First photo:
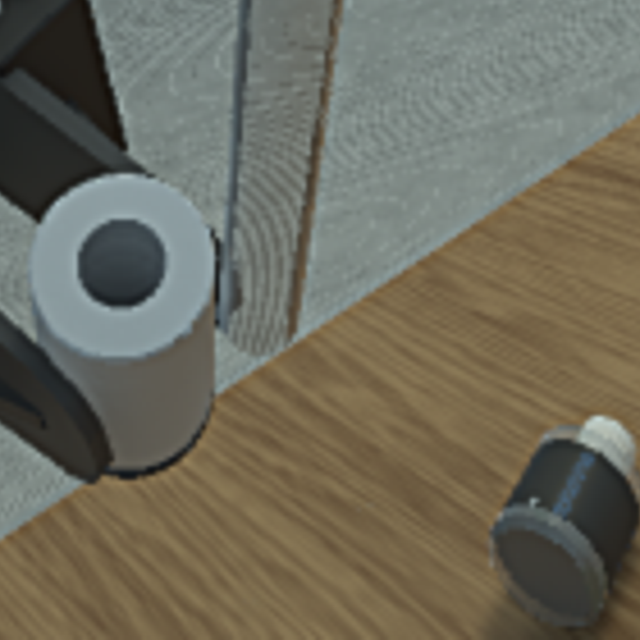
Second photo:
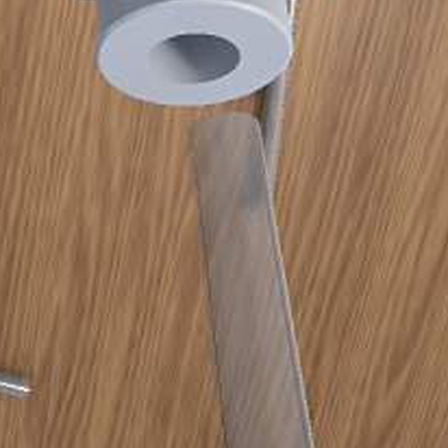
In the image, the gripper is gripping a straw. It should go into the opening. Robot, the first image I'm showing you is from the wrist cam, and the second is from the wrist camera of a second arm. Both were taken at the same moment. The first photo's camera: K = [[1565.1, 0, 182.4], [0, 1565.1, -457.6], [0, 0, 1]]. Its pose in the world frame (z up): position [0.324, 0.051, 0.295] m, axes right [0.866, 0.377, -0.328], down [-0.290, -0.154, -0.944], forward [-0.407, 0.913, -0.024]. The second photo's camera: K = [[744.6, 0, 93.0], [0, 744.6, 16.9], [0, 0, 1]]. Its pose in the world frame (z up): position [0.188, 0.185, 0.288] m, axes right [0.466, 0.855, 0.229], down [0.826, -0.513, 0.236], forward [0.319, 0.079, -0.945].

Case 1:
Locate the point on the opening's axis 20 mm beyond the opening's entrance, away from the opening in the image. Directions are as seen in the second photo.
[205, 241]
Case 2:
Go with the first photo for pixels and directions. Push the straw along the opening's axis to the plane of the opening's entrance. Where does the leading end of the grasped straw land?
[258, 315]
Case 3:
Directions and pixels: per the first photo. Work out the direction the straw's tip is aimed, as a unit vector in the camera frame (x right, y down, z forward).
[-0.02, 0.78, 0.63]
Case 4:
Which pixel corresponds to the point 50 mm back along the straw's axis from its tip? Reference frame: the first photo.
[285, 52]
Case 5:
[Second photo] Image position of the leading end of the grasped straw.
[223, 128]
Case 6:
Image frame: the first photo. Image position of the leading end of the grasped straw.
[258, 314]
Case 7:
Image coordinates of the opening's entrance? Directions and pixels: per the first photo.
[121, 262]
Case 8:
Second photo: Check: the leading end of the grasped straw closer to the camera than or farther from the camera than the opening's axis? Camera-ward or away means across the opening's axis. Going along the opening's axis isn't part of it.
Farther
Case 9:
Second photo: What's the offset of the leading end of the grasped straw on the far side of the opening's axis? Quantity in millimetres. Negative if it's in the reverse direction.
16
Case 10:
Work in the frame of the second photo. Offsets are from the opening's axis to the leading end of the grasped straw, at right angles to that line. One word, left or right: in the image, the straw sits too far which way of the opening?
right
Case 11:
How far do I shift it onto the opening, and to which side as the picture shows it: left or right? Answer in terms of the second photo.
3 mm to the left
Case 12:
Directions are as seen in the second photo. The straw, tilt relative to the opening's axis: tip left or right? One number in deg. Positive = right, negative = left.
-2.2
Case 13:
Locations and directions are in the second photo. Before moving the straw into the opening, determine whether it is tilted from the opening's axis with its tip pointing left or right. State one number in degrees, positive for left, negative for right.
2.2
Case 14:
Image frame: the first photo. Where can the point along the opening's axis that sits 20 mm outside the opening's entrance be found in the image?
[115, 174]
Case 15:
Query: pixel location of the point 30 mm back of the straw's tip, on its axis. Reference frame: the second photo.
[259, 393]
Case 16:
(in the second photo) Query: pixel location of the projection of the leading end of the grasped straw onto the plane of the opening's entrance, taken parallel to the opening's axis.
[222, 126]
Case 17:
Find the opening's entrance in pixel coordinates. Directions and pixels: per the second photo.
[192, 59]
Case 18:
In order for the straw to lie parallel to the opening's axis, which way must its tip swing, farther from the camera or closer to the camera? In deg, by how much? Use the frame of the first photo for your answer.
Farther, 1.7°
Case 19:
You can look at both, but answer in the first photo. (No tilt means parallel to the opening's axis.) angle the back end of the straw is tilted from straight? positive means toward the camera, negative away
-1.7°
